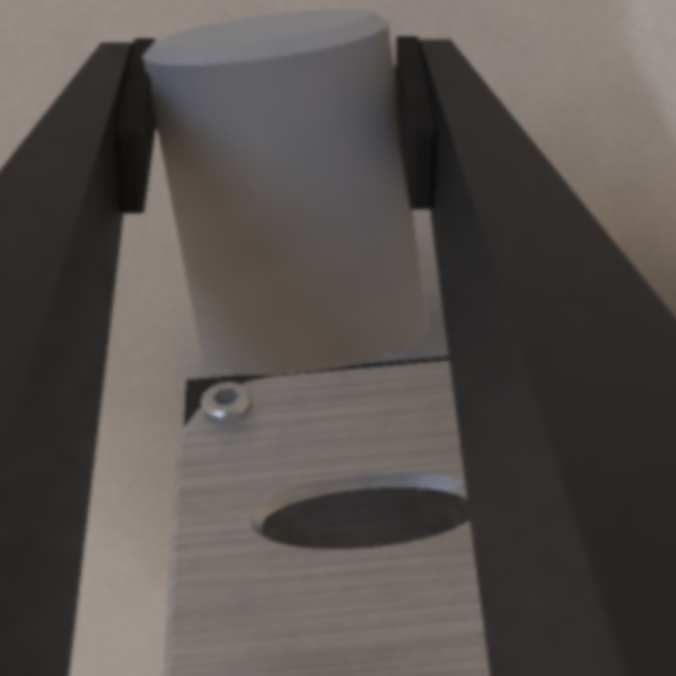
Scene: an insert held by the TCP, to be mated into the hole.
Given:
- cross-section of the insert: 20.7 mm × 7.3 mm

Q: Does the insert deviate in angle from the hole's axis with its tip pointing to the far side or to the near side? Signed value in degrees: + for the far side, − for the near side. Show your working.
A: If it were straight, the insert would be seen about 52° from end-on
It's seen about 54° from end-on
Its rear end leans 54 - 52 = 2° to the far side, so its tip points to the near side
So: -2
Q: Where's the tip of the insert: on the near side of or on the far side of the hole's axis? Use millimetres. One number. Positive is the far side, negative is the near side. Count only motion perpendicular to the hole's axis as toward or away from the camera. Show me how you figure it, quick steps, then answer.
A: Tip at (316, 352), hole at (367, 509)
Gap along the axis ≈ 23.7 mm
Pushed straight in, it lands at (332, 556)
Its miss has a component of 43.9 px to the near side
Scale that way ≈ 7.74 px/mm
Offset = 43.9 / 7.74 = 5.7 mm
So: -5.7
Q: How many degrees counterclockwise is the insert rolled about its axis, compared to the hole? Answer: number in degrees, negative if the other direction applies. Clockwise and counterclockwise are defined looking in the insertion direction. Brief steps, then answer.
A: Across its tip, its midline runs from (219, 366) to (414, 339)
Matched to the hole, that would run from (219, 367) to (414, 338)
So it's rolled about 1° clockwise
So: -1
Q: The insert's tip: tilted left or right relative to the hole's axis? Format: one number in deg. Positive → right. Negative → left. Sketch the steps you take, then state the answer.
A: Tip at (316, 352)
30 mm back along its center line: (268, 54)
If it were straight, that would be at (293, 55)
The difference has a component of 25.4 px left
At about 11.98 px/mm, that's 25.4 / 11.98 = 2.1 mm
Its rear end leans asin(2.1 / 30) = 4° that way, so its tip points right
So: +4
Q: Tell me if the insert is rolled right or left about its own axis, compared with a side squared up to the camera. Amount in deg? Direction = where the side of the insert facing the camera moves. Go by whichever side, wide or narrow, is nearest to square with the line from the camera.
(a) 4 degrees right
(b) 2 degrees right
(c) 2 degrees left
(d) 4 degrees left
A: d
